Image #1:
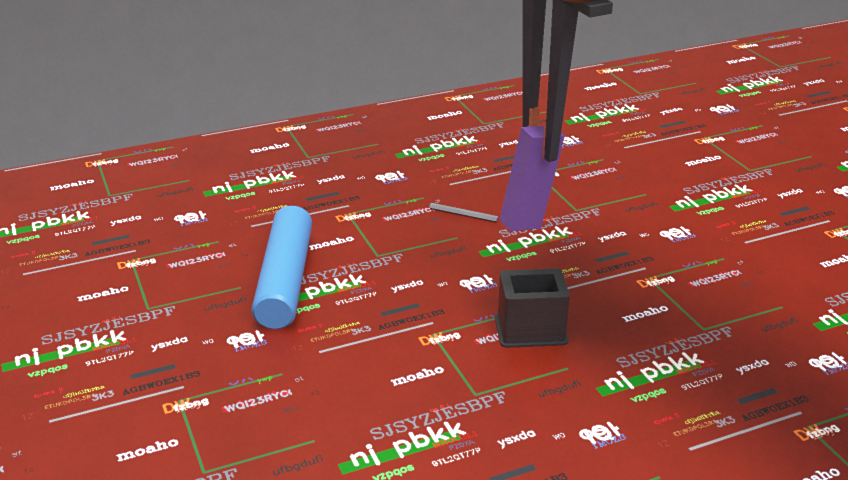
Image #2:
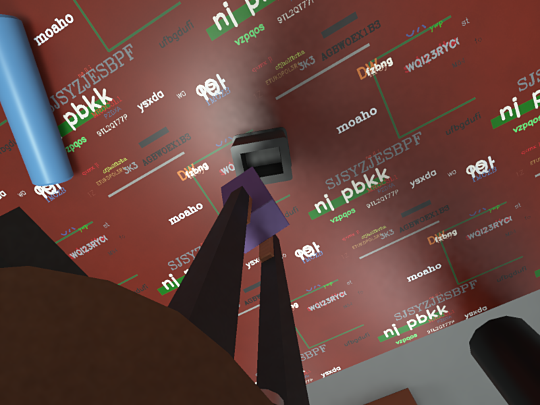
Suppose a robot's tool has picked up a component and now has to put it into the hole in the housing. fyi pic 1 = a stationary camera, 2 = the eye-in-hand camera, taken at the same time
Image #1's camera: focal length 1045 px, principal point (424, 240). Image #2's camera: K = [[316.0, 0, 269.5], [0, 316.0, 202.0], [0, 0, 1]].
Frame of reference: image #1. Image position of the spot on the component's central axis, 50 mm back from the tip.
(538, 148)

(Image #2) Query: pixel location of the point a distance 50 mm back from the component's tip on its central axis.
(254, 217)

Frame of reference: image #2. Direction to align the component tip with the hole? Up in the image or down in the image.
up

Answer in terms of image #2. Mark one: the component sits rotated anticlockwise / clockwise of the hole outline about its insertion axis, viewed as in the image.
anticlockwise

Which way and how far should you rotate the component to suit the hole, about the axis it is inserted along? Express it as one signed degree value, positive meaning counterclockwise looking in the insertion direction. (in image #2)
-22°

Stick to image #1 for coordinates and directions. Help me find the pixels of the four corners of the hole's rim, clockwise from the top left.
(510, 275), (553, 273), (559, 291), (514, 293)

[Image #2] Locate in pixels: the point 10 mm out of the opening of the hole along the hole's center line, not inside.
(262, 167)

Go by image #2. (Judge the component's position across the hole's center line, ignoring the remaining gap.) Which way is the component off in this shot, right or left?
It's off to the left.

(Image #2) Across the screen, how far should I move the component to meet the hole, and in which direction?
11 mm to the right

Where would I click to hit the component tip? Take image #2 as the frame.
(242, 186)

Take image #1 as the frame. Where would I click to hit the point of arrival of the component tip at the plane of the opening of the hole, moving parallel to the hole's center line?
(516, 284)

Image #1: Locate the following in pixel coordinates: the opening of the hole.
(534, 283)

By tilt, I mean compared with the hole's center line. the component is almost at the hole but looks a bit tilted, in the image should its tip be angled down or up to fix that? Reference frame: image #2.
its tip should be angled up.

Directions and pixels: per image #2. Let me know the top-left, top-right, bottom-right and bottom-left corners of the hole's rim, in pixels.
(240, 153), (279, 146), (283, 173), (245, 180)

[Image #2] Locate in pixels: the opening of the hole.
(262, 163)

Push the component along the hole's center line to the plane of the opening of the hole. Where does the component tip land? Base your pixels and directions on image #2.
(246, 166)

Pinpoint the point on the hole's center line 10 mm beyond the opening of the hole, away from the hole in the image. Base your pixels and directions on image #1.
(535, 269)

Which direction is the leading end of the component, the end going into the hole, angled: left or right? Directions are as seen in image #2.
left

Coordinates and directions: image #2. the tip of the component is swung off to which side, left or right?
left

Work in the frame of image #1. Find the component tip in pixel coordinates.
(520, 224)

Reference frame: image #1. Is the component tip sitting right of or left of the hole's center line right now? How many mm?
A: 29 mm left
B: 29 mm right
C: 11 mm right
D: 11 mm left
D

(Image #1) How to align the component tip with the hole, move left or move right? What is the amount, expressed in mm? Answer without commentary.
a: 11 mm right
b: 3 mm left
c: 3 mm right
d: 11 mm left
a

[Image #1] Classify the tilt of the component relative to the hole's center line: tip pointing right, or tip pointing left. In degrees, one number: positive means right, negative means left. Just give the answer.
-9

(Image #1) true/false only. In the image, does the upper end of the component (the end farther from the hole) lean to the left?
false
